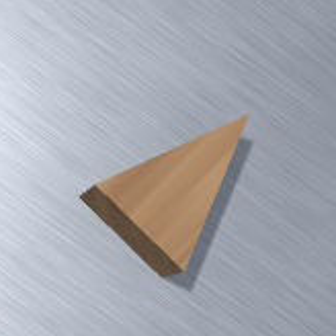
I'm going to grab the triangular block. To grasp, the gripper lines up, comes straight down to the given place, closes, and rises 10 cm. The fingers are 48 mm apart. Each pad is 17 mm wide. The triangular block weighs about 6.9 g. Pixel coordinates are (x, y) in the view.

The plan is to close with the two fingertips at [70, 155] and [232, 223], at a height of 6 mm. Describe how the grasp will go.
It's held firmly, and lifts cleanly.
